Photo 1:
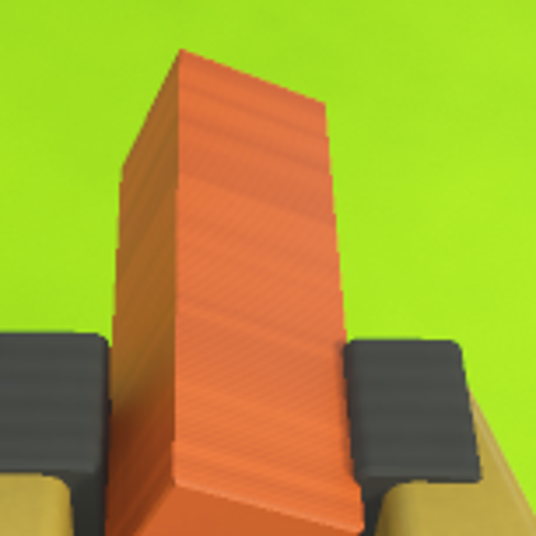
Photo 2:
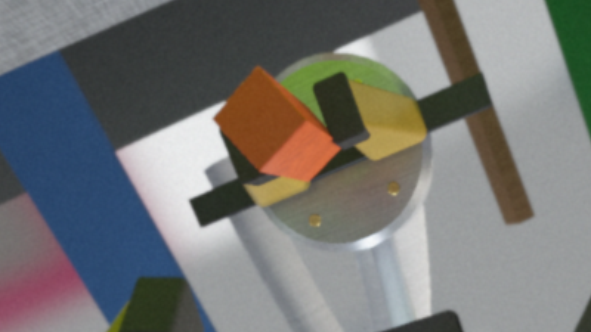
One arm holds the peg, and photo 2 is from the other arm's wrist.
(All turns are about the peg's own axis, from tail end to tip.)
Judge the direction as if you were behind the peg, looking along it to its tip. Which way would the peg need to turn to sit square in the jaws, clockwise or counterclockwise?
Counterclockwise

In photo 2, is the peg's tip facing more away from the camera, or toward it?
Toward

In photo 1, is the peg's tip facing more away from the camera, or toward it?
Away
